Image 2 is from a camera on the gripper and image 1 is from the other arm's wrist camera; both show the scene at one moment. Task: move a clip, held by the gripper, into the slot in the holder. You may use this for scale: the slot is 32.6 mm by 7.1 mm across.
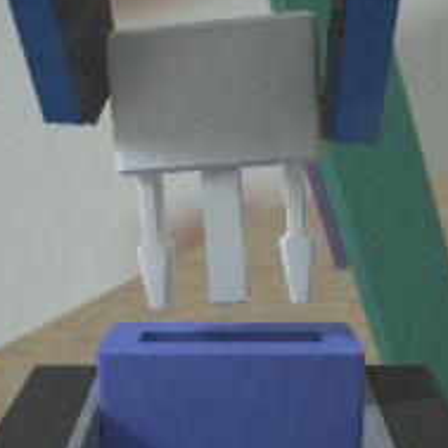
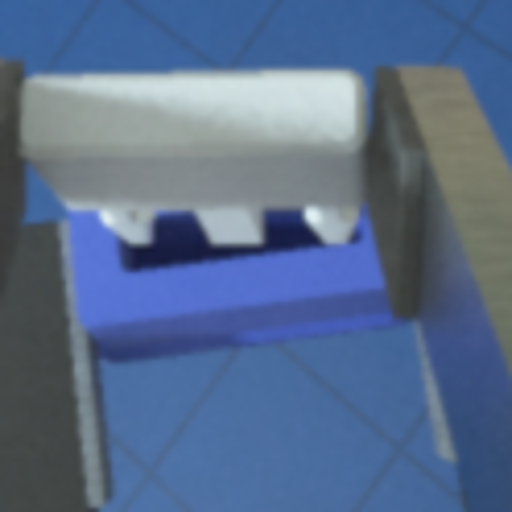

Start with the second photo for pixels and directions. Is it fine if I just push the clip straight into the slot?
Not yet. Swing the clip's rear end 4° right, pivoting on its leading end. Turn it 8° counterclockwise, as seen from its rear end. Then push it straight in.

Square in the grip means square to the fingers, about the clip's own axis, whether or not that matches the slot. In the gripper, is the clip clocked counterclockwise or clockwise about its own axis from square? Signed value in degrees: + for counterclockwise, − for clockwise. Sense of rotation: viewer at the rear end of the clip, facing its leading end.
0
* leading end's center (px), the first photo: (230, 301)
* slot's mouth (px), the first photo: (231, 336)
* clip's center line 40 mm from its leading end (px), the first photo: (213, 66)
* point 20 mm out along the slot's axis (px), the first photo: (231, 225)
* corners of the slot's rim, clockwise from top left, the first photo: (142, 331), (319, 331), (325, 342), (137, 342)
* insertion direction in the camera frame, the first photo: [0.00, 0.98, 0.21]
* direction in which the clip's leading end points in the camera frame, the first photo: [0.07, 0.98, 0.17]
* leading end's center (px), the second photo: (237, 221)
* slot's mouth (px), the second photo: (240, 230)
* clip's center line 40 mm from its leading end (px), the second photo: (194, 130)
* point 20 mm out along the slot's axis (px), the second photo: (234, 197)
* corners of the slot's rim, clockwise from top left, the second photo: (114, 220), (358, 187), (367, 241), (120, 274)
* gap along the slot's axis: 6.6 mm
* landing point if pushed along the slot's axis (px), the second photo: (239, 231)
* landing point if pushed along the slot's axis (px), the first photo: (230, 337)
